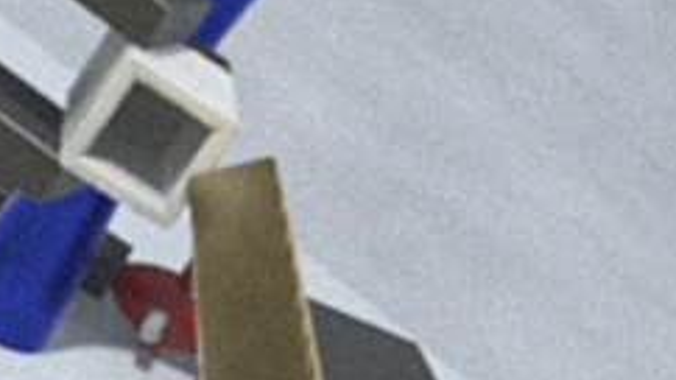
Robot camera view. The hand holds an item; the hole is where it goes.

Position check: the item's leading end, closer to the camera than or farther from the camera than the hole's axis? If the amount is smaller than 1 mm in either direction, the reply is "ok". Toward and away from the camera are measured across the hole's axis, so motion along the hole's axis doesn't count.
Farther
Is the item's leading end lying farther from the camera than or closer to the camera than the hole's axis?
Farther
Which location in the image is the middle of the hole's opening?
[149, 143]
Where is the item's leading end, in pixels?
[240, 208]
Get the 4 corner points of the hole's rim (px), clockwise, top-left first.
[135, 79], [215, 130], [163, 207], [83, 157]
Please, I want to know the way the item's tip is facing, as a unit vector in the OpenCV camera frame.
[0.00, -0.34, 0.94]
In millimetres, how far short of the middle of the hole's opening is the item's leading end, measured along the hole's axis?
0.2 mm
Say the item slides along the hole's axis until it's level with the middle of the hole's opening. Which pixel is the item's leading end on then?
[240, 207]
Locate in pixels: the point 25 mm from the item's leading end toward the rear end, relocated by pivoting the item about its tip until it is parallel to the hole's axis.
[250, 278]
